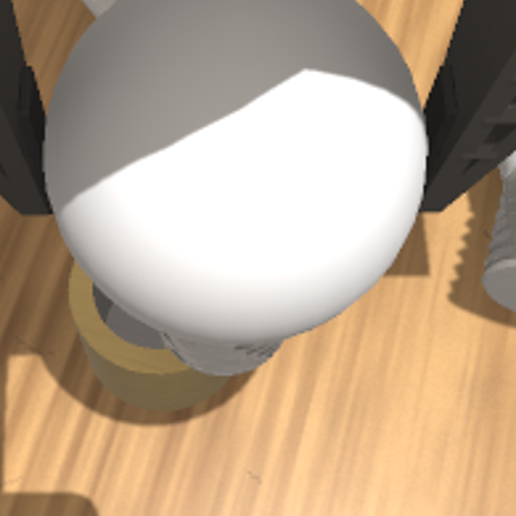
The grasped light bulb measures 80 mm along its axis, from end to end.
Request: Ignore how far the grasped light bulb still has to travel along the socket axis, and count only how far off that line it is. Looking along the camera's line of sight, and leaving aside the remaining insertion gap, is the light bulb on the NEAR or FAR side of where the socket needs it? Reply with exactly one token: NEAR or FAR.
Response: NEAR

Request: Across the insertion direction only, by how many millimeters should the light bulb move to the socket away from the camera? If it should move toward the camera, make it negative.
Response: +10.8 mm

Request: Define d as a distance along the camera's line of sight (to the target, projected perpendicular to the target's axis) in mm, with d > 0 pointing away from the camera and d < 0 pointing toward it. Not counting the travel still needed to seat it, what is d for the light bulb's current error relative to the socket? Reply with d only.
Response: -10.8

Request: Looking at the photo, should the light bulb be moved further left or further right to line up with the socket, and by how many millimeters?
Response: Further left, 12.3 mm
